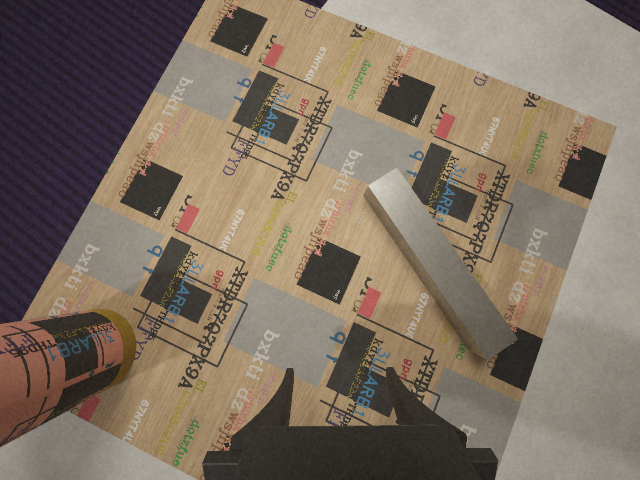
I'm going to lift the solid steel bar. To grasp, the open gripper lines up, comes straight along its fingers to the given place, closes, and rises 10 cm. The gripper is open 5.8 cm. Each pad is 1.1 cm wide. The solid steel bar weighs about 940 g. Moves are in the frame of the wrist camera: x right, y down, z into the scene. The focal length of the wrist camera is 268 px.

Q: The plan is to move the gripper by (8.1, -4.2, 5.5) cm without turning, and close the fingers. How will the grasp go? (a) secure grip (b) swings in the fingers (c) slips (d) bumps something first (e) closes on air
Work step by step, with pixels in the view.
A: Open fingertips: (396, 290) and (466, 289)
Their height above the table: 0.6 cm
Way in: a finger hits the solid steel bar at (483, 308).
Answer: d

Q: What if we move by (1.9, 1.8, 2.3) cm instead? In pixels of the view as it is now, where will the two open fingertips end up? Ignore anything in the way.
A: (323, 384) and (404, 383)

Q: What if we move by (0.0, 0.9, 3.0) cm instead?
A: (297, 365) and (376, 364)

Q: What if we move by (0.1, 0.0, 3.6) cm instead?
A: (299, 350) and (375, 349)

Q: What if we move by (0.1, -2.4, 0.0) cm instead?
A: (296, 336) and (388, 335)

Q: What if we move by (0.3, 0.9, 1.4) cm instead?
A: (299, 377) and (384, 376)

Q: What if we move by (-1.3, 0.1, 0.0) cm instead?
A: (273, 375) and (365, 374)
